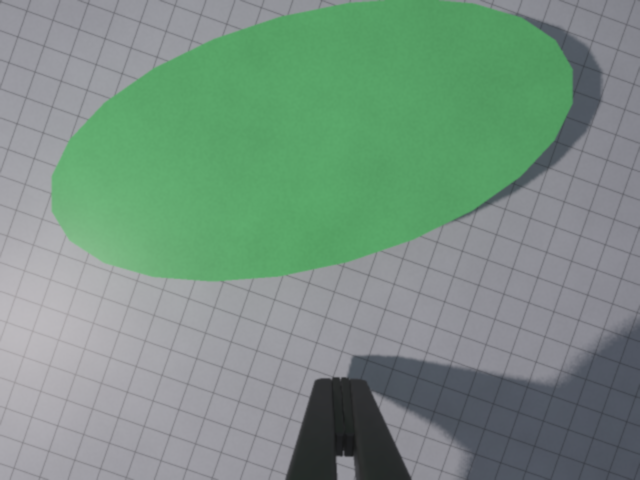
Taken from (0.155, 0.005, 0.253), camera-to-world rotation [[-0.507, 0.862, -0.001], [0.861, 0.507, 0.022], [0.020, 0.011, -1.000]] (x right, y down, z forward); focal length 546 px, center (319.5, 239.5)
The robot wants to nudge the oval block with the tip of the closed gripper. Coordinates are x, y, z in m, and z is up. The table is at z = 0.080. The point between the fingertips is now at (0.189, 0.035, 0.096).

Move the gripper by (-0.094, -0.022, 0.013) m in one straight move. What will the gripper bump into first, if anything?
The oval block
